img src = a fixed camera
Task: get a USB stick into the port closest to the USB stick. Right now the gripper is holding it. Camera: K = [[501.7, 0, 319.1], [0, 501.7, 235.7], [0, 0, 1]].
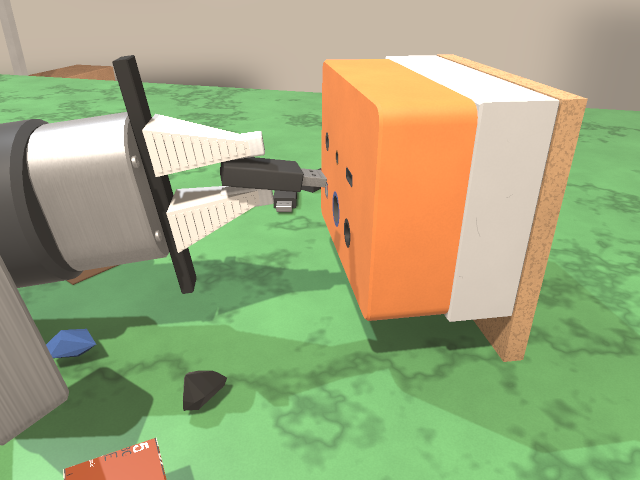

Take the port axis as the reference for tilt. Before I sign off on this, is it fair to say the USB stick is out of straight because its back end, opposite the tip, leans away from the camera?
No
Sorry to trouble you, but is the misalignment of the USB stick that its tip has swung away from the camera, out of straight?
Yes
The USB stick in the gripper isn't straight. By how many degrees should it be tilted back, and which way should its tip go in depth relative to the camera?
7.3°, tip toward the camera
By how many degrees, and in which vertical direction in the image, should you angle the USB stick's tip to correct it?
7.5° up
